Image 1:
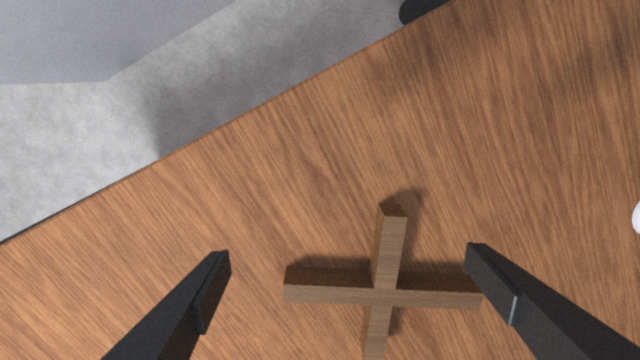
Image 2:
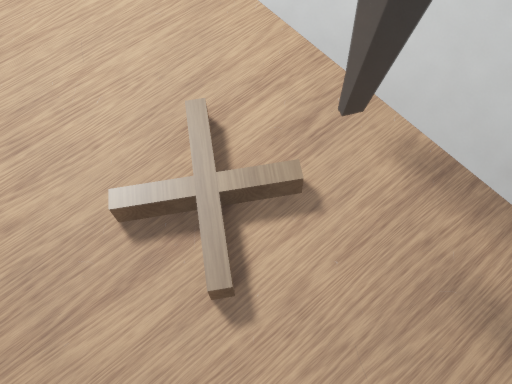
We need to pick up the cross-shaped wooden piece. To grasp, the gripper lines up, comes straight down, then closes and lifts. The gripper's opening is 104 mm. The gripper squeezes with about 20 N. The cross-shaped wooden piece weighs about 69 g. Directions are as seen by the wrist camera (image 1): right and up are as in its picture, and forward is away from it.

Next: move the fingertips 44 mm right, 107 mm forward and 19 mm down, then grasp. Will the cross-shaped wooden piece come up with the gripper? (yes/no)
yes
